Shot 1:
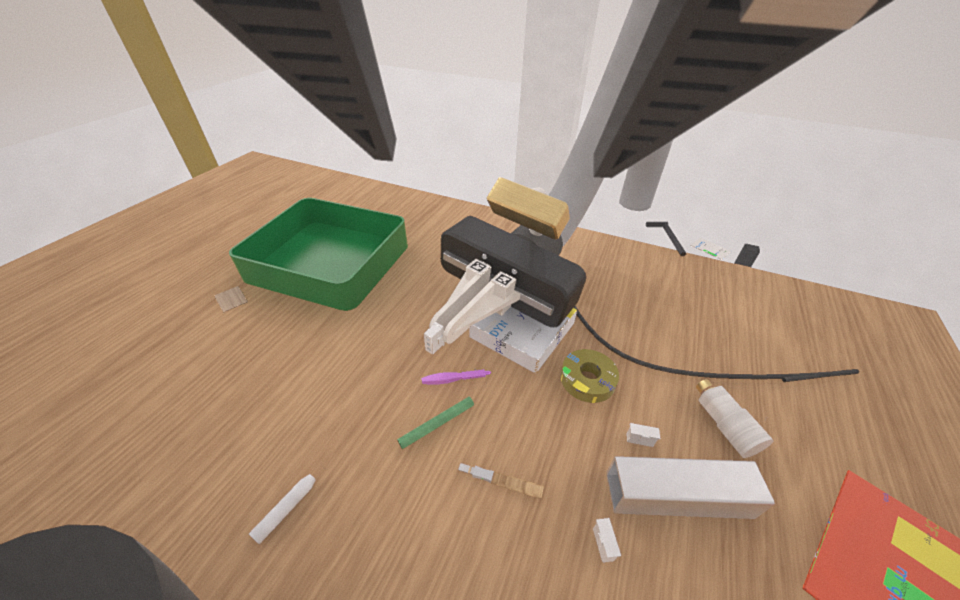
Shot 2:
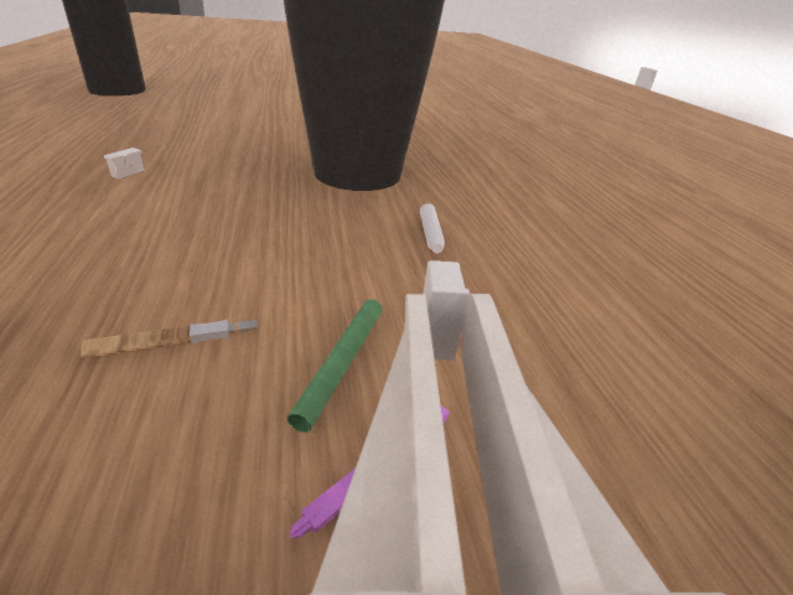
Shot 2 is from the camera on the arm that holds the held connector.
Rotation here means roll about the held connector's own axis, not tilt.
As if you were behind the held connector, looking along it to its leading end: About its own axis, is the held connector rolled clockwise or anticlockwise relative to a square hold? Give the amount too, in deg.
clockwise, 4°

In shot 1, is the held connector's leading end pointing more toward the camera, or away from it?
toward

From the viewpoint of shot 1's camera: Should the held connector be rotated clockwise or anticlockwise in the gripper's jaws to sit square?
clockwise

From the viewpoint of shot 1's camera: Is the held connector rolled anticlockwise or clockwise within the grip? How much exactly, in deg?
anticlockwise, 4°

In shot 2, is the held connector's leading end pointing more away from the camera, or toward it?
away

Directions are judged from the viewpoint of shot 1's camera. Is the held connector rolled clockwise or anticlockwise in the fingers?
anticlockwise
